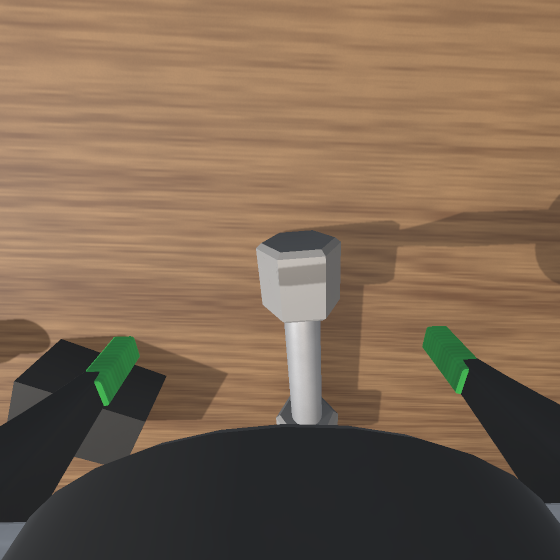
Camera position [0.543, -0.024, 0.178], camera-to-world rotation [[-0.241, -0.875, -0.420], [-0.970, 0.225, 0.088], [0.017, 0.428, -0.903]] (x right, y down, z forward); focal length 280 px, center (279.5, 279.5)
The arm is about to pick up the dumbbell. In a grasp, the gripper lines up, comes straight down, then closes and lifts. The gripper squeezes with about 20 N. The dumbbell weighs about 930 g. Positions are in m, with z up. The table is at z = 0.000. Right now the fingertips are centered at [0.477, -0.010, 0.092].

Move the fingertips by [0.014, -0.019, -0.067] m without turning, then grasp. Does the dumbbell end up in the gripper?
No

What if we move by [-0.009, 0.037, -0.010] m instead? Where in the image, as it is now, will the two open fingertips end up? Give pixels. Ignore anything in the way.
[78, 364] and [328, 355]

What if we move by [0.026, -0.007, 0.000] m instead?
[123, 282] and [443, 272]
